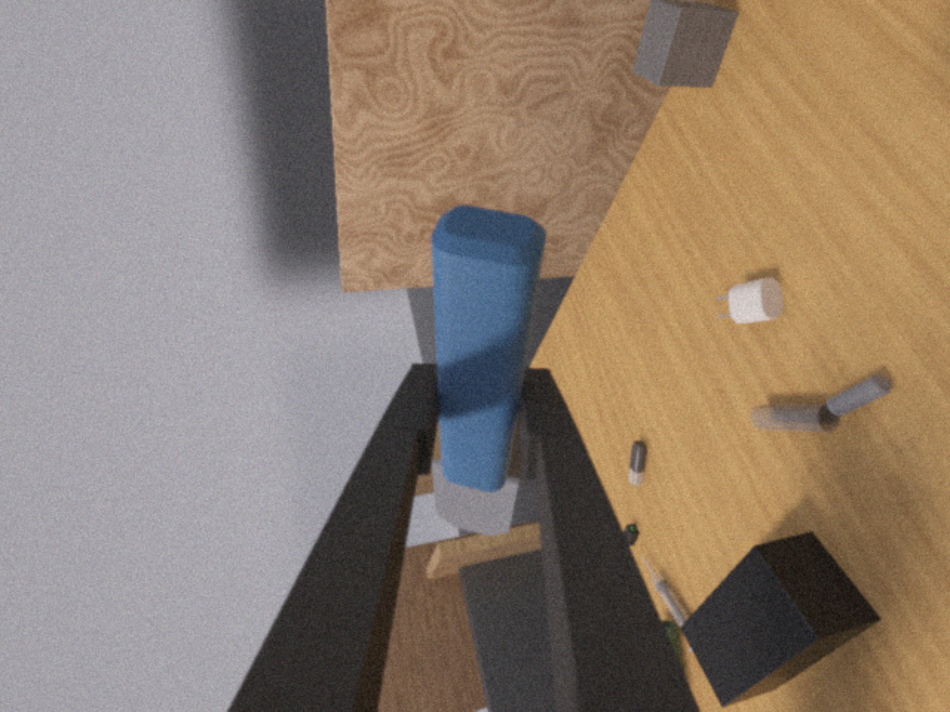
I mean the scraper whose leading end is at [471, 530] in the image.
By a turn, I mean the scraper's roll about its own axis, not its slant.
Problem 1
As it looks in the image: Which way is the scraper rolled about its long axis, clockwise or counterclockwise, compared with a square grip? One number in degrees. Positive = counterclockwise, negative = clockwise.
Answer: -12
